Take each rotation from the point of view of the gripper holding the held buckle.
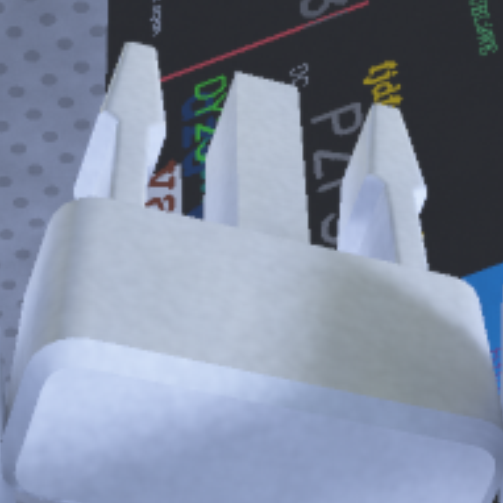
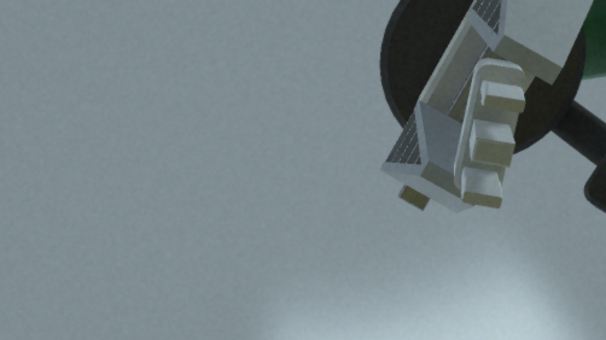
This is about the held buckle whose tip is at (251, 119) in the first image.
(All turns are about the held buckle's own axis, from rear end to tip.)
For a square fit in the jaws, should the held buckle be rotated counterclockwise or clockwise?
counterclockwise
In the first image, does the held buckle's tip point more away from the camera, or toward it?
away
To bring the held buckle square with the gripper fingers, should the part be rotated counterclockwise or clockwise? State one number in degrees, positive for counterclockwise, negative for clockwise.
19
